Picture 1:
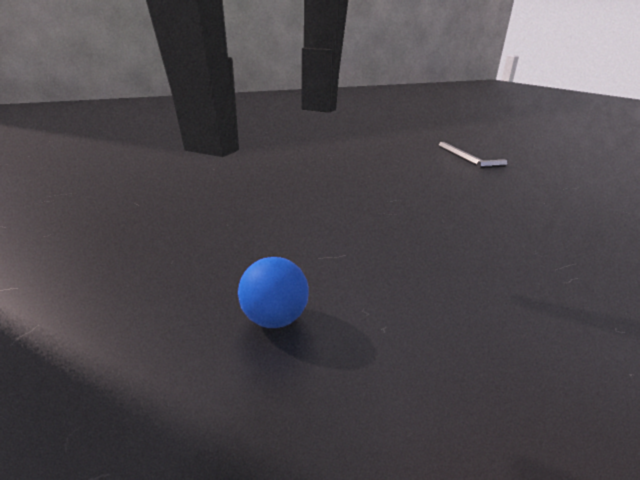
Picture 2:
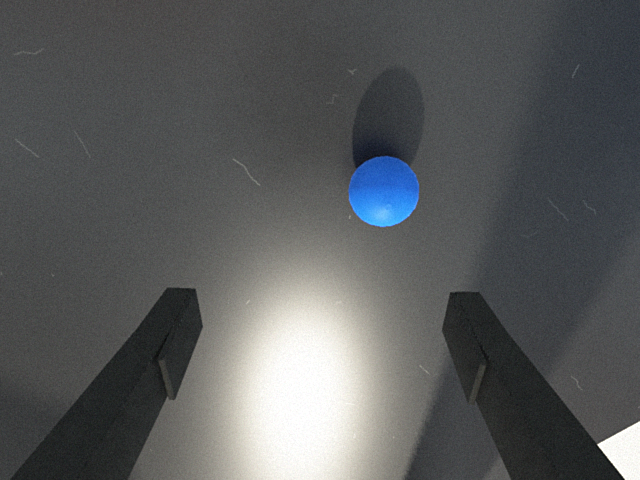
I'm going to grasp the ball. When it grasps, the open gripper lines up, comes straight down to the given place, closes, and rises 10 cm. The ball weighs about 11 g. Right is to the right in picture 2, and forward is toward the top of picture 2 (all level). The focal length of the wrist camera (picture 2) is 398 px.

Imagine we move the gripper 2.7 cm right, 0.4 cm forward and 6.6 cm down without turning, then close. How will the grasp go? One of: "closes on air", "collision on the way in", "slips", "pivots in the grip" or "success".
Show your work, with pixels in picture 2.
Open fingertips: (294, 209) and (468, 211)
Their height above the table: 1.9 cm
Way in: clear.
The fingers overlap it by 1.3 cm from their tips.
Width at the pads: 3.0 cm
Once gripped, the pads press on it about 10° from head-on.
Weight: about 11 g
Center of mass: (383, 191), 0.8 cm horizontally from the middle of where it's gripped
The pads can hold that.
Answer: success

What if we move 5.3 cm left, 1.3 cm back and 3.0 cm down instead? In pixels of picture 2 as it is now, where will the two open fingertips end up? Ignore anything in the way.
(98, 283) and (294, 286)

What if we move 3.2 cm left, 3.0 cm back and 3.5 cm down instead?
(161, 307) and (343, 310)

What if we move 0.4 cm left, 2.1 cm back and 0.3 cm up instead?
(196, 357) and (427, 361)

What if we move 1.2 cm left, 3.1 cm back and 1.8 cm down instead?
(193, 335) and (392, 338)
